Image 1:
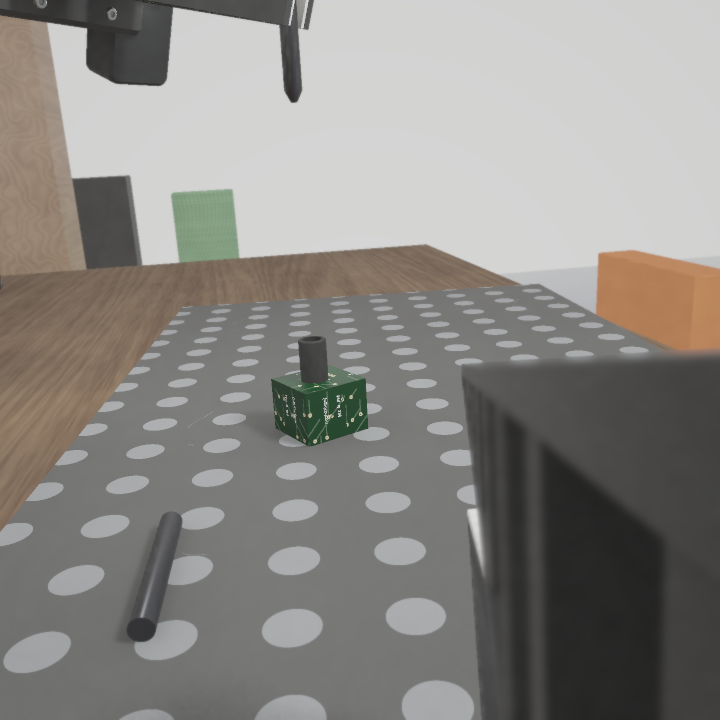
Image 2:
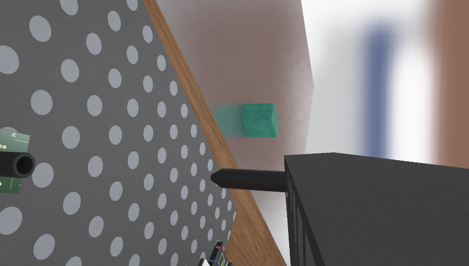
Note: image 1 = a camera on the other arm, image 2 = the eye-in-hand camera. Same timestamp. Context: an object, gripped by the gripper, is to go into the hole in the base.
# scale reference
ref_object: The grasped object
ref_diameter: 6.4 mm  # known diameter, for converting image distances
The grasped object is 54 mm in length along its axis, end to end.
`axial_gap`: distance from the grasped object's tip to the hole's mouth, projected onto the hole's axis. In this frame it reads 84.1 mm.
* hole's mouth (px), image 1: (311, 338)
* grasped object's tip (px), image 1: (294, 102)
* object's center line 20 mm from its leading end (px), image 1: (289, 39)
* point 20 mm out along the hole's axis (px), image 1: (308, 286)
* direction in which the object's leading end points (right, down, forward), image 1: [0.05, 0.96, 0.27]
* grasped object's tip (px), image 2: (212, 177)
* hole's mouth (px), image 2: (24, 165)
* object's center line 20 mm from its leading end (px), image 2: (271, 180)
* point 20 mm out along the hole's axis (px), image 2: (62, 167)
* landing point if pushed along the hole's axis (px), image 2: (24, 165)
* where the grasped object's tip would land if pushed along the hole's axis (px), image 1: (311, 338)
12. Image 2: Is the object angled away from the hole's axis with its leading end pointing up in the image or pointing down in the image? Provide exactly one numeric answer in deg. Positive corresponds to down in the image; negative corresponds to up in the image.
0.2
